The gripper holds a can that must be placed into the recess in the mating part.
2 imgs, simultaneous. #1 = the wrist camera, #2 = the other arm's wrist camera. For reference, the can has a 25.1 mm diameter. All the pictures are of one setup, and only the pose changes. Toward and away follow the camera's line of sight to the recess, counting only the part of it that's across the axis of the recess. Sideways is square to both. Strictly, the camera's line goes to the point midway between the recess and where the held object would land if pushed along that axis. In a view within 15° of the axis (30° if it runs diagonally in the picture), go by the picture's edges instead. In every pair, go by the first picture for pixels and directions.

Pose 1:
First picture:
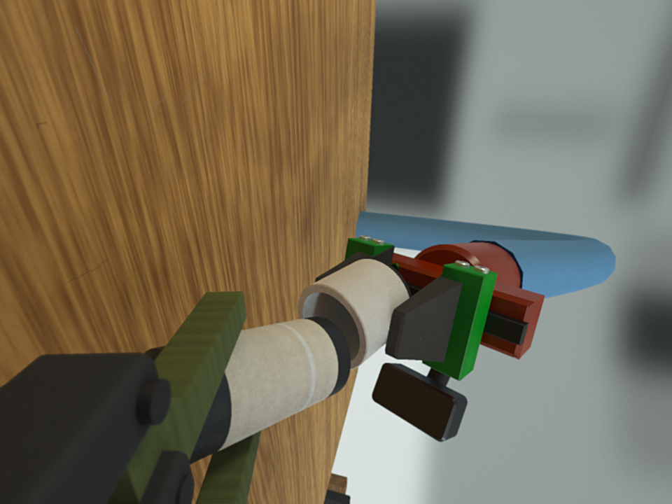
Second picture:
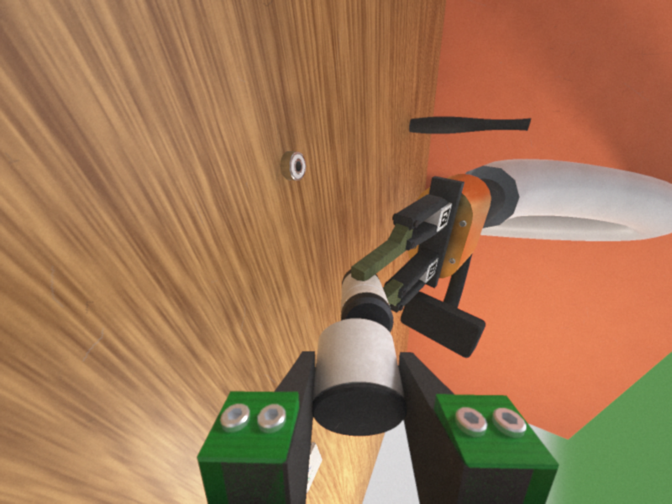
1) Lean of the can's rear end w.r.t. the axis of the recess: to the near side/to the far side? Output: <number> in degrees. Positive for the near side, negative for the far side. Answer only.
+15

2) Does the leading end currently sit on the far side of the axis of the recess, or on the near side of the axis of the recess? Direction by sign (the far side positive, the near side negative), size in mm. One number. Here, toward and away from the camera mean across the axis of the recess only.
-2.5
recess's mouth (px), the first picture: (329, 327)

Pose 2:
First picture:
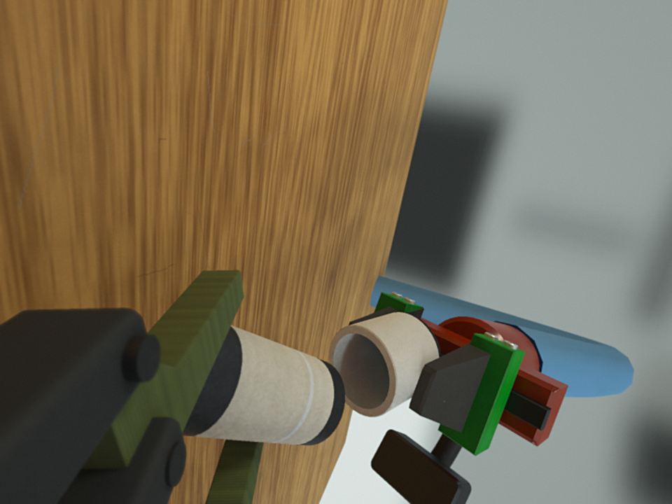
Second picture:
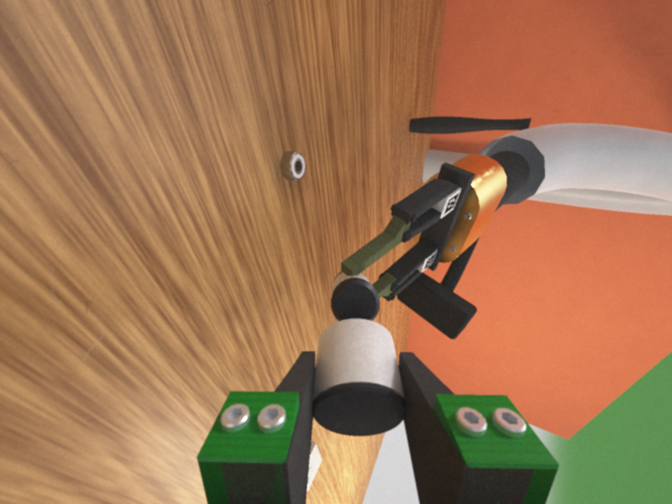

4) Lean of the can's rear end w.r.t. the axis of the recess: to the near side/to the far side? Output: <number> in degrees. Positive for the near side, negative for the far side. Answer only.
+22
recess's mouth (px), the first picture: (359, 370)

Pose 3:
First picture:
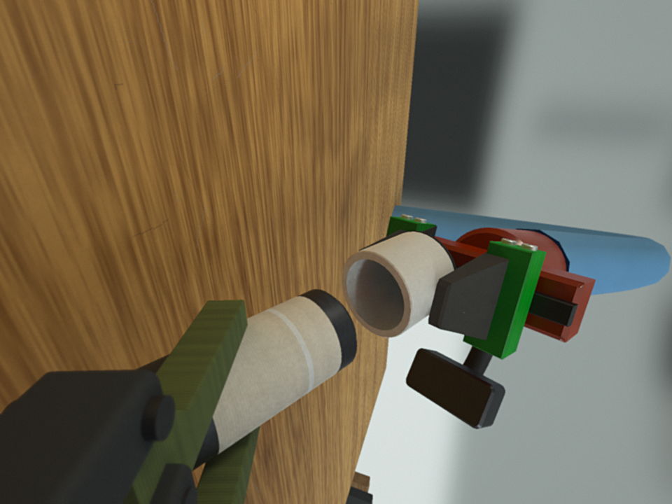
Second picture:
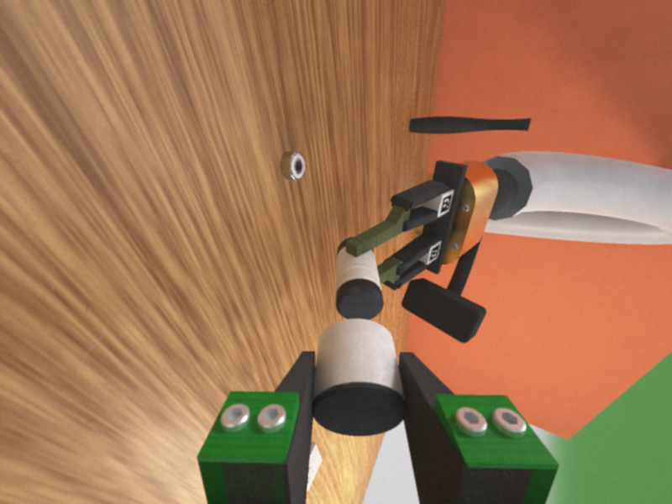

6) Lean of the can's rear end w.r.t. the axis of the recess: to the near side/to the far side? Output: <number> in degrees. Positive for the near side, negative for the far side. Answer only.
0

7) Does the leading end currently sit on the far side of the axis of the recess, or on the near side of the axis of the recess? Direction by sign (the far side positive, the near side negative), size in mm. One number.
-2.8
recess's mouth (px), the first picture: (373, 295)

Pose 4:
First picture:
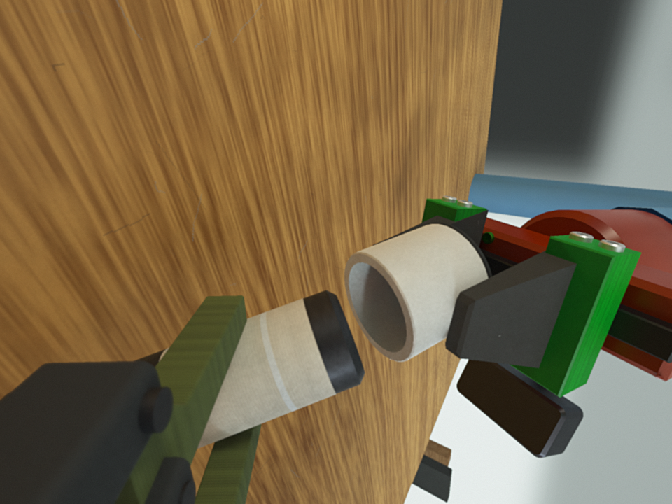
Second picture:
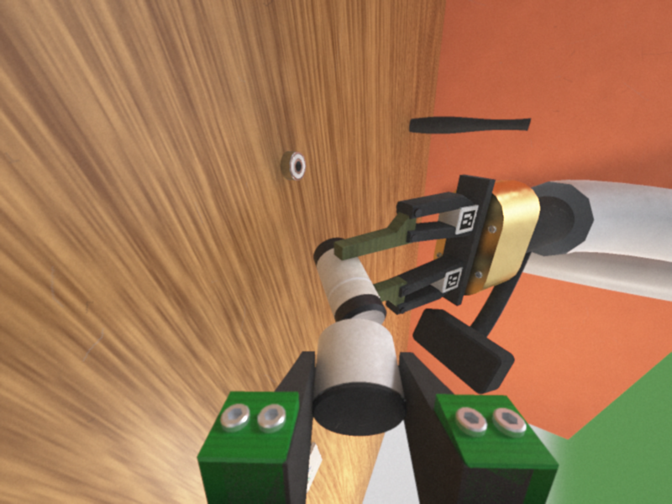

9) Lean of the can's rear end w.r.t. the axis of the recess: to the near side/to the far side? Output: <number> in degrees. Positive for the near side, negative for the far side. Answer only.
-19

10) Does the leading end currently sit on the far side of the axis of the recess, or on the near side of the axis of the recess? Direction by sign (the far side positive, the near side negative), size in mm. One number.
-3.7
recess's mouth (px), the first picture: (374, 307)

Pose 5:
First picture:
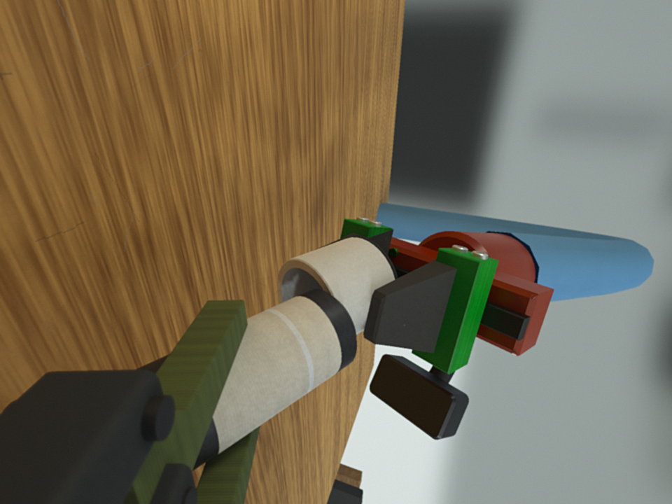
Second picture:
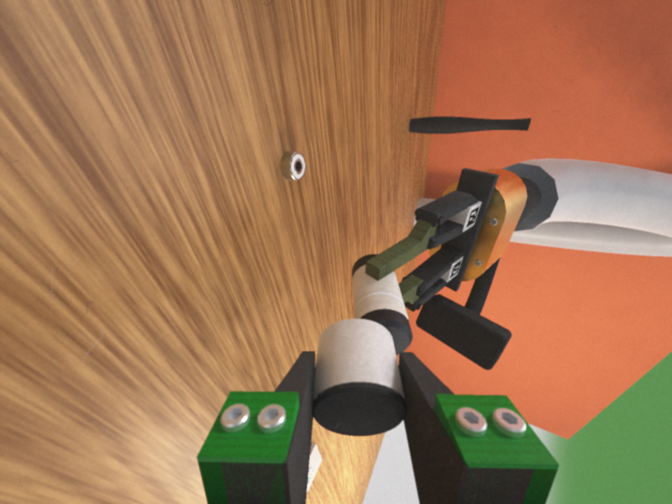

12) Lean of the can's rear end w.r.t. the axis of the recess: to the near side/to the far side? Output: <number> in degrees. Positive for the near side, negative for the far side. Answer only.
0

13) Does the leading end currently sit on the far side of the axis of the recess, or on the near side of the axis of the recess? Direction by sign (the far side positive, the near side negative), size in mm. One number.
-9.2
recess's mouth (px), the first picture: (305, 306)
